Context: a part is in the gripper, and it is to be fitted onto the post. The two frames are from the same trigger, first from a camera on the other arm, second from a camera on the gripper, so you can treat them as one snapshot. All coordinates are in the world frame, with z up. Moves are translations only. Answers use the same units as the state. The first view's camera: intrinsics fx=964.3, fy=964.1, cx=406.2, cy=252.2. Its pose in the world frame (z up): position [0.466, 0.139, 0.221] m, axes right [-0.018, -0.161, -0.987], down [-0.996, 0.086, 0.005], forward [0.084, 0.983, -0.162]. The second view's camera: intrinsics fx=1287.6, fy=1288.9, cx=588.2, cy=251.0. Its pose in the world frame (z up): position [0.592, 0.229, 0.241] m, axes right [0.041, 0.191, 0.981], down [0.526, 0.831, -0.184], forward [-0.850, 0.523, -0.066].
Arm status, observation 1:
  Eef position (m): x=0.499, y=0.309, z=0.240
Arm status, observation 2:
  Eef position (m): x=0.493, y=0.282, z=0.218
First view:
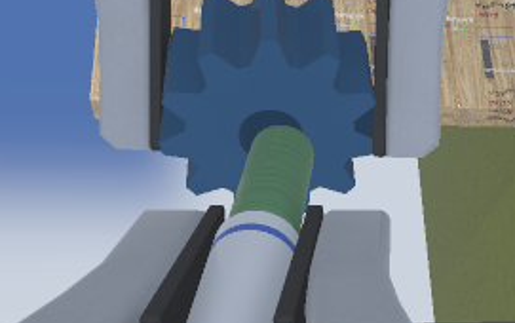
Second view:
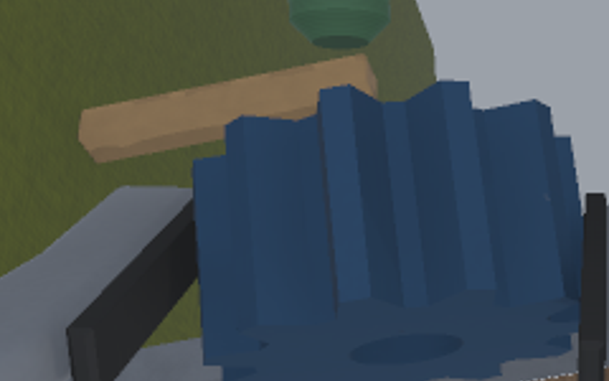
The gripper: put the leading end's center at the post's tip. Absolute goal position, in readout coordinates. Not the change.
x=0.489, y=0.272, z=0.217
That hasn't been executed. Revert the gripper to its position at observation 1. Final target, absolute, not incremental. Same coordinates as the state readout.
x=0.499, y=0.309, z=0.240
